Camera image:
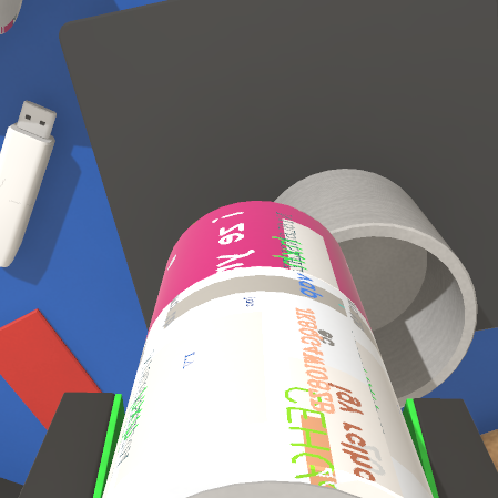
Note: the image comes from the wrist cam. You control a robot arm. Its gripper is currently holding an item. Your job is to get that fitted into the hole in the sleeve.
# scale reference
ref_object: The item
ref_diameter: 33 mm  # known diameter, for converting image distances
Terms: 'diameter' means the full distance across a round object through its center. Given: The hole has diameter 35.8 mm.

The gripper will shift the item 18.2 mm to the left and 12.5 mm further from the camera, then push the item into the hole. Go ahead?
No. That move goes the wrong way. Shift the item 18.2 mm to the right and 12.5 mm further from the camera. Then slide it straight in.
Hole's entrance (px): (367, 325)
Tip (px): (256, 286)
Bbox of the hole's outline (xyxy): [270, 236, 464, 404]
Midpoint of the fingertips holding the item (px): (262, 424)
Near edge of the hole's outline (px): (352, 239)
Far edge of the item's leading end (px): (275, 362)
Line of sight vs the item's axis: 27.5°
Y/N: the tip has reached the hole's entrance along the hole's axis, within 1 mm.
Yes
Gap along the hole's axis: 0.2 mm
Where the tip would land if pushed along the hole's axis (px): (256, 286)
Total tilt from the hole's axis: 0.0°
